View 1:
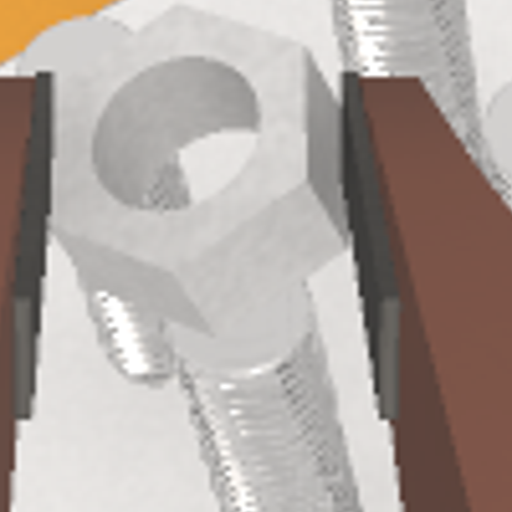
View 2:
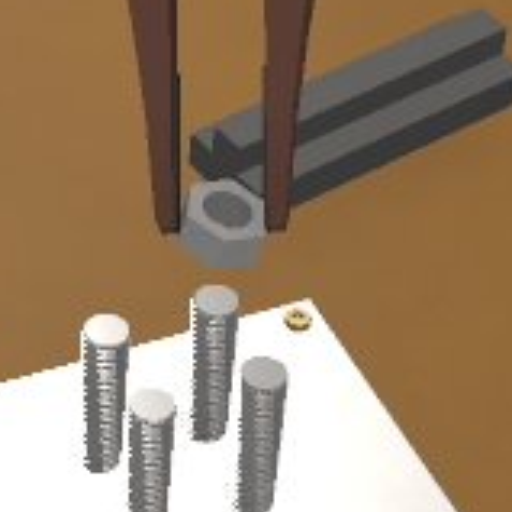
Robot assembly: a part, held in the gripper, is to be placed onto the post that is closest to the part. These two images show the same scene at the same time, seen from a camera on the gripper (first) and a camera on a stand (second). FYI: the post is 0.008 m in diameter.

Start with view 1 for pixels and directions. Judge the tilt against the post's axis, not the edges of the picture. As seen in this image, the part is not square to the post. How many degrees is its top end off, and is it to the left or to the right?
10 degrees, to the left
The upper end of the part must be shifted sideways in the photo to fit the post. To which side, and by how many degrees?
Right, 10°
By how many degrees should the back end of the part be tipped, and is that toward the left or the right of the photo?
10°, toward the right.
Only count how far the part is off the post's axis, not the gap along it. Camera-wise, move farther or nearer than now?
Farther
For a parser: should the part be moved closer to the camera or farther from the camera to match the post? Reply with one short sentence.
It should be moved farther from the camera.
